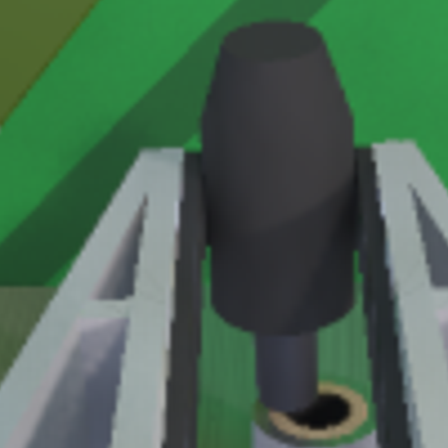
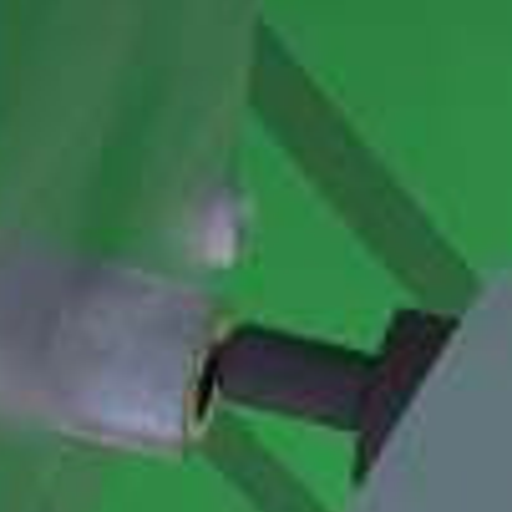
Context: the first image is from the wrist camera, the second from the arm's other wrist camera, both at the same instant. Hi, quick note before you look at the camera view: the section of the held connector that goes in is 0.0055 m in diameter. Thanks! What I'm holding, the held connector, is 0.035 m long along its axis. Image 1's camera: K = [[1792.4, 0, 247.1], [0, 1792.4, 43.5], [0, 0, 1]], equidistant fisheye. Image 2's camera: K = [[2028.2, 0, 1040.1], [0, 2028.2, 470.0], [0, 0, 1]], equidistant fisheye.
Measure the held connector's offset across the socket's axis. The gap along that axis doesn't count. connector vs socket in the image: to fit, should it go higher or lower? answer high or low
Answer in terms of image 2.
low
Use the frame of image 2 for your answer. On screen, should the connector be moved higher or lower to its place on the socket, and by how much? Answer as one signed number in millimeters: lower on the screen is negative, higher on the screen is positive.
-1.7 mm
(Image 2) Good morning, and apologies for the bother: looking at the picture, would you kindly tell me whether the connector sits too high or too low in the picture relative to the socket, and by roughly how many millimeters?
Too high, by 1.7 mm
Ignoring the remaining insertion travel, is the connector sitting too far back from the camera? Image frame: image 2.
No.
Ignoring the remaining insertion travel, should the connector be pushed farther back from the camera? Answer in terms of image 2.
Yes.
